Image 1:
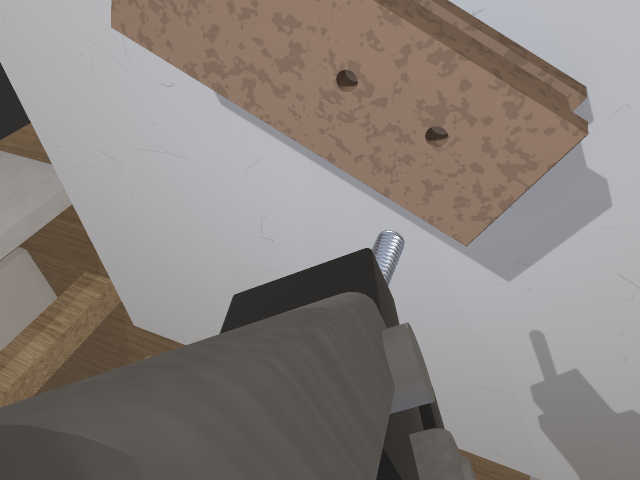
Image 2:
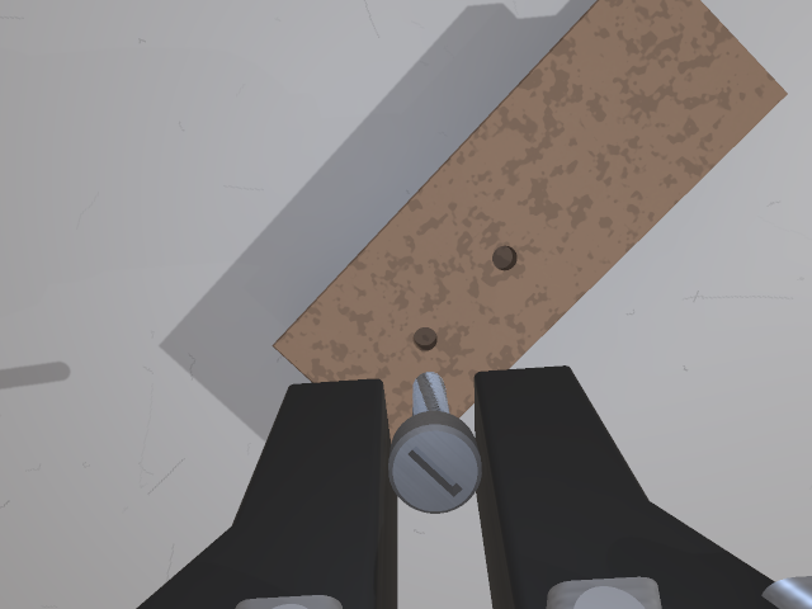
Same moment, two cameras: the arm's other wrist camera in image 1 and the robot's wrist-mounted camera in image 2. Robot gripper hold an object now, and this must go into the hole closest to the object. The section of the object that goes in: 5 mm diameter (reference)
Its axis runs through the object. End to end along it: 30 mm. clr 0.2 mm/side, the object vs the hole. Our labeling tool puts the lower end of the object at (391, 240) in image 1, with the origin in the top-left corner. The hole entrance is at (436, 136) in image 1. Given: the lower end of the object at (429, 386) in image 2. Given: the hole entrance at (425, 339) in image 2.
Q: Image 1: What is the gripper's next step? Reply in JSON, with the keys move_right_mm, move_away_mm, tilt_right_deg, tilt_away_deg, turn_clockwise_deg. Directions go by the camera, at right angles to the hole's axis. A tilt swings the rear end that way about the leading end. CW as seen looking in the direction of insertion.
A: {"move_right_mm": 0.1, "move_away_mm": 0.0, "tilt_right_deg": 0, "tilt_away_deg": 0, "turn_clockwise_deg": 0}
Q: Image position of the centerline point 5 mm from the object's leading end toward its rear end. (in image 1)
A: (383, 259)
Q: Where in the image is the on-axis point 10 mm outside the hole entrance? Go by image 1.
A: (427, 159)
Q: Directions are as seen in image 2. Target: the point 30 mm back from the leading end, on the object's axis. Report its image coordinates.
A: (435, 470)
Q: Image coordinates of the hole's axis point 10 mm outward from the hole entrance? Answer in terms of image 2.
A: (425, 348)
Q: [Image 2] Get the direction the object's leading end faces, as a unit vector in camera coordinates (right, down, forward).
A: [0.02, -0.14, 0.99]
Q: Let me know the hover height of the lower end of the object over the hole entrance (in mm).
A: 37.8 mm
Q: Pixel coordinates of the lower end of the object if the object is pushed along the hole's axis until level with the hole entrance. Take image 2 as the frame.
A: (425, 338)
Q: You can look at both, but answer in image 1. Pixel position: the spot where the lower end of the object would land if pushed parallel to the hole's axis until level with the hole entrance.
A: (436, 136)
